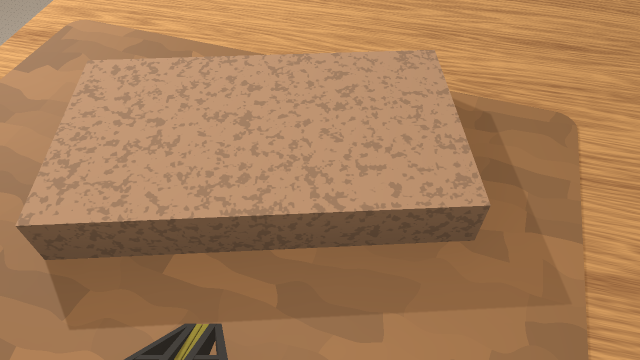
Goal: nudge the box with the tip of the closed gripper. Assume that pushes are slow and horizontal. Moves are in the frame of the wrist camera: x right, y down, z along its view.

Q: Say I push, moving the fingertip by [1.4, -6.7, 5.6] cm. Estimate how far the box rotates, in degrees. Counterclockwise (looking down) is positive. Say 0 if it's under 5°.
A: 0

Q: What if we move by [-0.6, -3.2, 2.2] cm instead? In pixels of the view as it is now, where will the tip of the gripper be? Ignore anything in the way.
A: [201, 223]

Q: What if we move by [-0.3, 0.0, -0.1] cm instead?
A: [192, 330]

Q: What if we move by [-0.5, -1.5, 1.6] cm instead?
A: [201, 271]
